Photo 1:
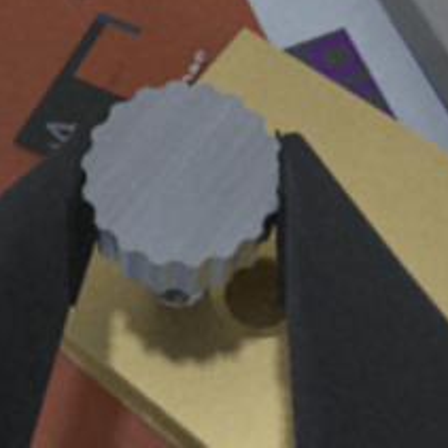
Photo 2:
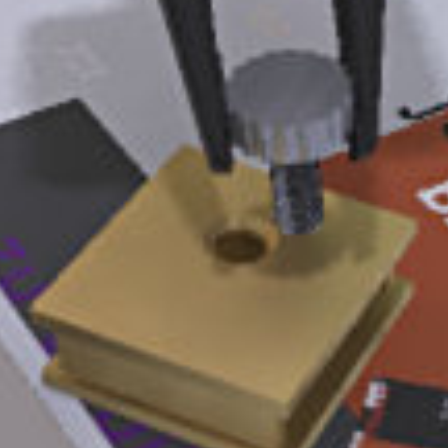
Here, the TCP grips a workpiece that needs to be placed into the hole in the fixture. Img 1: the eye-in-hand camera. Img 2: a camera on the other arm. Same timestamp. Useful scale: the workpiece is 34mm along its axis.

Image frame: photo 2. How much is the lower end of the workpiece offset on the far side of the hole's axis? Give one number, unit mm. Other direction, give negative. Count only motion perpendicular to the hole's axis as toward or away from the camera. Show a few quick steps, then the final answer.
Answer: Photo 2: tip at (299, 220), hole at (240, 239)
Photo 1: tip at (178, 273), hole at (260, 286)
Let g be the gap along the axis, d the offset away from photo 2's camera, and s the offset to the right in photo 2
s ≈ 11.8 mm
In photo 2 it looks 3.3 mm out along the axis: 0.75 g + 0.67 d - 0.02 s = 3.3
In photo 1 it looks 1.3 mm out along the axis: 0.33 g - 0.94 d + 0.08 s = 1.3
Solving: g = 3.8 mm, d = 1.0 mm
So: 1.0
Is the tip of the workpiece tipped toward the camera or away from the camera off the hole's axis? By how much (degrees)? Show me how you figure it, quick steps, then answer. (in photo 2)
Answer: If it were straight, the workpiece would be seen about 49° from end-on
It's seen about 47° from end-on
Its top leans 49 - 47 = 2° toward the camera, so its tip points away from the camera
So: Away, 2 deg
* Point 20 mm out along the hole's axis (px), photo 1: (262, 233)
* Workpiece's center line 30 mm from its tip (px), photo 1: (182, 181)
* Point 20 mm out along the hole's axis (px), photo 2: (237, 161)
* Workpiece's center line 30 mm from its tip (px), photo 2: (288, 102)
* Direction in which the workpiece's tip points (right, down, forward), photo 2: [0.03, 0.71, 0.70]
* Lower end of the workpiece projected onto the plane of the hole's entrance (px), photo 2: (299, 234)
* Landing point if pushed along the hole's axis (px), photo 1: (180, 283)
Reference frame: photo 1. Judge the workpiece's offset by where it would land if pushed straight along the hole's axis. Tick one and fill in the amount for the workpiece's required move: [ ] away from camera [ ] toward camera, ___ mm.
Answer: Toward camera, 1.4 mm
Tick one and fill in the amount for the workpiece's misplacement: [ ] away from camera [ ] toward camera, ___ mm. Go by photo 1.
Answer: Away from camera, 1.4 mm
